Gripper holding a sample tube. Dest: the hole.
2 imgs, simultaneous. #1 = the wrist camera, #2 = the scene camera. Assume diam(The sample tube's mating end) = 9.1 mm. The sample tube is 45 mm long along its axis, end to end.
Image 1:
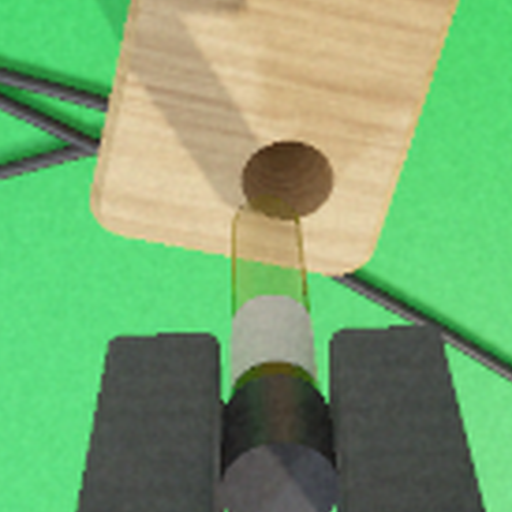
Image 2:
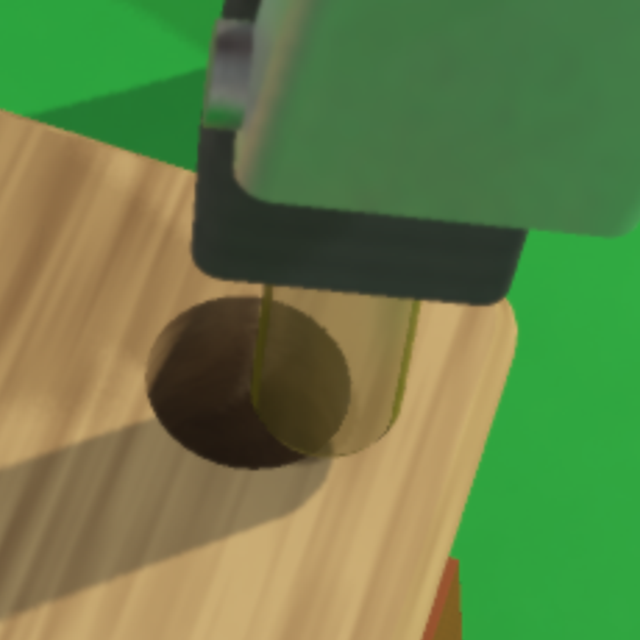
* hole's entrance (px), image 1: (287, 180)
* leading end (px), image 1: (266, 223)
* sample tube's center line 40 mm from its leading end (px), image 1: (278, 452)
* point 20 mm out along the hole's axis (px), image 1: (293, 276)
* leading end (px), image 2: (325, 399)
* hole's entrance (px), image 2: (248, 381)
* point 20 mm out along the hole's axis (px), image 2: (294, 186)
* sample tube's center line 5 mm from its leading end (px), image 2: (333, 351)
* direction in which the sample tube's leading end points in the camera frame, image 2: [-0.17, 0.67, 0.73]
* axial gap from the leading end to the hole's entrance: 3.3 mm
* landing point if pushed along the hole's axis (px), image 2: (317, 430)
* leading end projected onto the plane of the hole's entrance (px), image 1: (265, 208)

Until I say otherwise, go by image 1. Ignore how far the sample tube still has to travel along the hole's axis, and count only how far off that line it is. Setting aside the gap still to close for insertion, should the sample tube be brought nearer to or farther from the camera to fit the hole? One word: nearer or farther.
nearer

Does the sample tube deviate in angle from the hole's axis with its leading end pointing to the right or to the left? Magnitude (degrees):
left, 1.1°

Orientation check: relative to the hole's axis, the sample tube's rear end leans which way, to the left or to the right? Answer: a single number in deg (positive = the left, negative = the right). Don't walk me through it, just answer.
-1.1

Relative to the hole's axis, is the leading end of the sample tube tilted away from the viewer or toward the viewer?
away

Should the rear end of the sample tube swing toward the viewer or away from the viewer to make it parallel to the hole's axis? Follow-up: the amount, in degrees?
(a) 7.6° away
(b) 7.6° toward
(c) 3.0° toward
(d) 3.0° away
d

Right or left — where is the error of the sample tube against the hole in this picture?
Left

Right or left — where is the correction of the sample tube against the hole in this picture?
Right
